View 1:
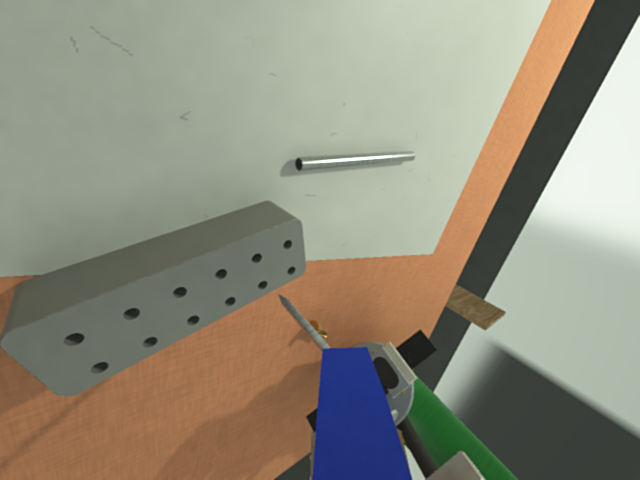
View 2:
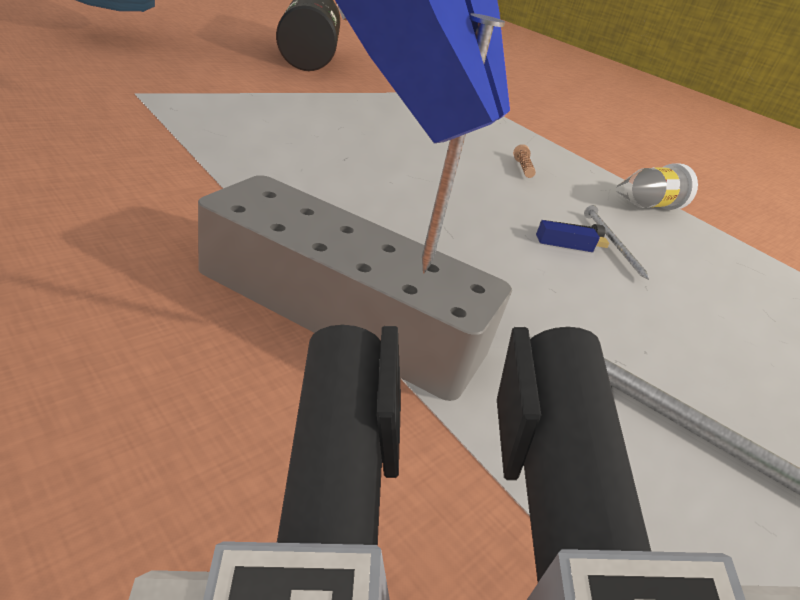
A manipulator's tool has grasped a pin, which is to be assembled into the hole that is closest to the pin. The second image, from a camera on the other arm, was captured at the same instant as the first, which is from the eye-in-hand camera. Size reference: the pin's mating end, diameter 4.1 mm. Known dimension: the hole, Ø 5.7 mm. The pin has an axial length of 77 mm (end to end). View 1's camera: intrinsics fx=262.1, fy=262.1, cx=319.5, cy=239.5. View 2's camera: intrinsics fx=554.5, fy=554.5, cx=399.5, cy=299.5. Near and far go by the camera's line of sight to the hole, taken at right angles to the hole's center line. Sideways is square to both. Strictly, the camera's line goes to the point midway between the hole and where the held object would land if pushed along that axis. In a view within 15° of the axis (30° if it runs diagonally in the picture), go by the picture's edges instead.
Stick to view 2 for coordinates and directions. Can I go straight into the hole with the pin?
Not yet. Move the pin 3 mm left and 4 mm to the far side. Then push it straight in.
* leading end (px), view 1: [278, 294]
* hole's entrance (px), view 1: [262, 285]
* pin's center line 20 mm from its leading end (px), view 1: [298, 317]
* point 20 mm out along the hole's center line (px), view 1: [281, 306]
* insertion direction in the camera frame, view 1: [-0.61, -0.42, 0.67]
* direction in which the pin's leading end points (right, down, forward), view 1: [-0.59, -0.42, 0.68]
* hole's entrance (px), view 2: [409, 289]
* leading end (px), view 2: [423, 273]
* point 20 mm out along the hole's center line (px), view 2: [422, 239]
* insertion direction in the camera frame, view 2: [-0.20, 0.80, 0.57]
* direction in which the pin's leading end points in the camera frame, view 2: [-0.18, 0.81, 0.56]
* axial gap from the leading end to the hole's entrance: 10 mm
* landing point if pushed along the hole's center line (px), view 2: [417, 297]
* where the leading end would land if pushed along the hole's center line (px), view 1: [270, 285]
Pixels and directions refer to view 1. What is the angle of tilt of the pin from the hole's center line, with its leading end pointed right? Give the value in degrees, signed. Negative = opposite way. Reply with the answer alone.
1
